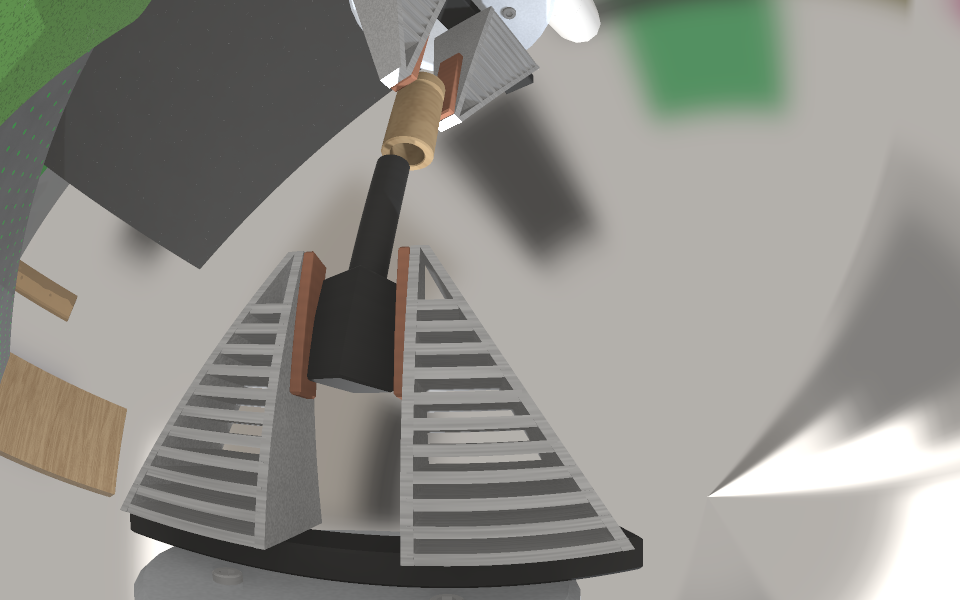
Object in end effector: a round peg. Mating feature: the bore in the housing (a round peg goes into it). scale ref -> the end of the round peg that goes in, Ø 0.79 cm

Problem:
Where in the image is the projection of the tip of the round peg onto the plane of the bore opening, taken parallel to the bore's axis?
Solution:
(396, 153)
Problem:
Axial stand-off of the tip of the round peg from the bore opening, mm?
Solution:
3.7 mm
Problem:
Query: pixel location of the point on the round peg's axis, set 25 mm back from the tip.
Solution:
(370, 259)
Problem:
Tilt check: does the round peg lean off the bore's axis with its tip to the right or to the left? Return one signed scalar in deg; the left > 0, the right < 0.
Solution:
-1
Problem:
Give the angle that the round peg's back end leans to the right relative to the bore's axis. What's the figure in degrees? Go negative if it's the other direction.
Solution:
-1
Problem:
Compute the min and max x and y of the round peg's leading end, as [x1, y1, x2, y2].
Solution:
[376, 154, 409, 176]
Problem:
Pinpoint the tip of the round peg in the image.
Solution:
(393, 165)
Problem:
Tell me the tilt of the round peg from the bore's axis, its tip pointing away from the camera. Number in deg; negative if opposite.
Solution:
2
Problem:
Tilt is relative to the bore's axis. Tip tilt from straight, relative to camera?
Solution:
2° away from the camera.
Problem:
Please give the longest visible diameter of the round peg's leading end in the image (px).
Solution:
34
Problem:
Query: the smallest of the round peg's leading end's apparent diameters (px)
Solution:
21
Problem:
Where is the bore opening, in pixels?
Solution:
(406, 155)
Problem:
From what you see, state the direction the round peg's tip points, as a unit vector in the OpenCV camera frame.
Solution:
[0.08, -0.92, 0.39]
